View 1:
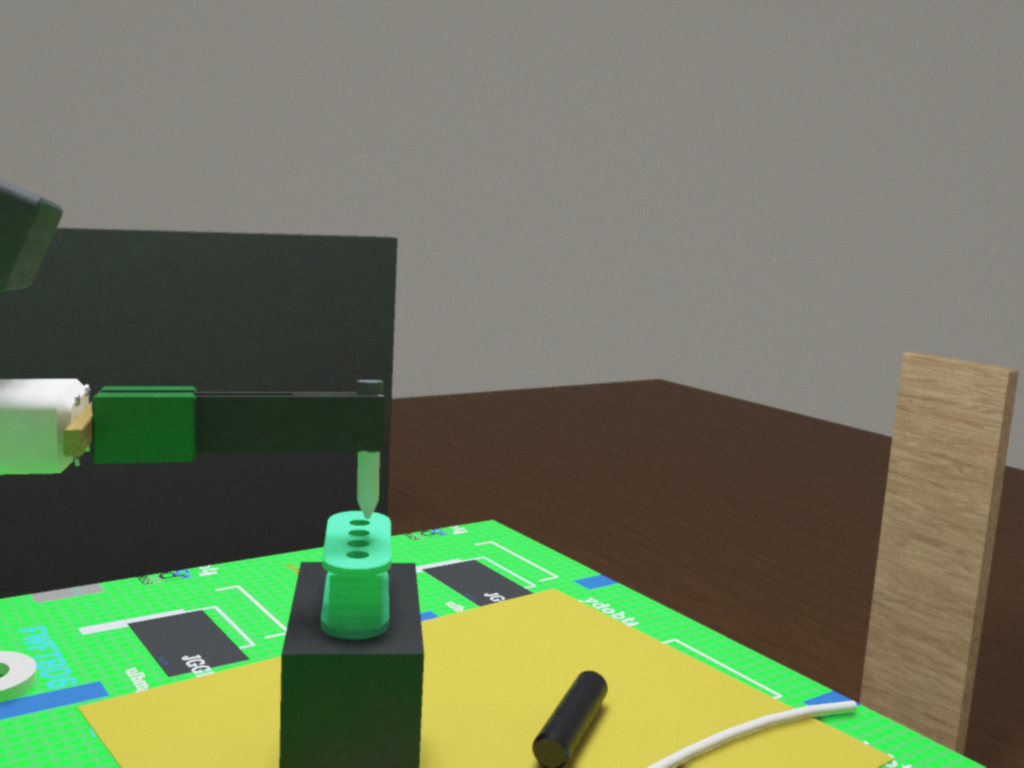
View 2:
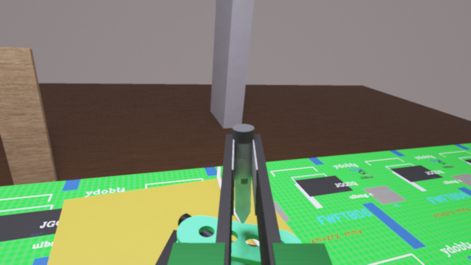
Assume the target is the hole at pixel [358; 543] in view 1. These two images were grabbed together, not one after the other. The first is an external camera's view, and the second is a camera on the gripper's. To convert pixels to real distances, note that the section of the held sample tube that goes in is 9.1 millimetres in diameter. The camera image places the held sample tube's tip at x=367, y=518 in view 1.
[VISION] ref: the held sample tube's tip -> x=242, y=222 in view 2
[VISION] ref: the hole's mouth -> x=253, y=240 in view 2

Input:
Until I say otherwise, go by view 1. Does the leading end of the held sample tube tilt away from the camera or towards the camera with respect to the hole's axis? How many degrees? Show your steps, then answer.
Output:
If it were straight, the held sample tube would be seen about 72° from end-on
It's seen about 77° from end-on
Its tail end leans 77 - 72 = 5° away from the camera, so its leading end points towards the camera
So: 5° towards
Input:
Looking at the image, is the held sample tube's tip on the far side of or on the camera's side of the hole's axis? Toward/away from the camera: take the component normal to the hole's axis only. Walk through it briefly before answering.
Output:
View 1: leading end at x=367, y=518, hole at x=358, y=543
View 2: leading end at x=242, y=222, hole at x=253, y=240
Let g be the gap along the axis, d the offset away from view 1's camera, and s the offset to the right in view 1
s ≈ 3.6 mm
In view 1 it looks 10.6 mm out along the axis: 0.94 g + 0.33 d = 10.6
In view 2 it looks -7.7 mm across the axis (right is positive): -1.0 d - 0.01 s = -7.7
Solving: g = 8.6 mm, d = 7.7 mm
So: far side
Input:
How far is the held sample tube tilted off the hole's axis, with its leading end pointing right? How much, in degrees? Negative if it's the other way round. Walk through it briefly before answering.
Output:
Leading end at x=367, y=518
50 mm back along its center line: x=369, y=403
If it were straight, that would be at x=371, y=405
The difference has a component of 1.8 px left
At about 2.38 px/mm, that's 1.8 / 2.38 = 0.8 mm
Its tail end leans asin(0.8 / 50) = 1° that way, so its leading end points right
So: 1
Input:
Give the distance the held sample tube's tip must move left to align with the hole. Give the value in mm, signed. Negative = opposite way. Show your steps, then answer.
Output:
Leading end at x=367, y=518, hole at x=358, y=543
Gap along the axis ≈ 8.6 mm
Pushed straight in, it lands at x=367, y=537
Its miss has a component of 8.5 px right
Scale that way ≈ 2.36 px/mm
Offset = 8.5 / 2.36 = 3.6 mm
So: 3.6
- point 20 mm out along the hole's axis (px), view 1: x=359, y=498
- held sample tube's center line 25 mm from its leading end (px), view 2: x=243, y=186
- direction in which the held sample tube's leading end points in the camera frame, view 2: [0.01, 0.92, 0.39]
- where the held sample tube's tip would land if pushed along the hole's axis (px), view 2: x=241, y=233
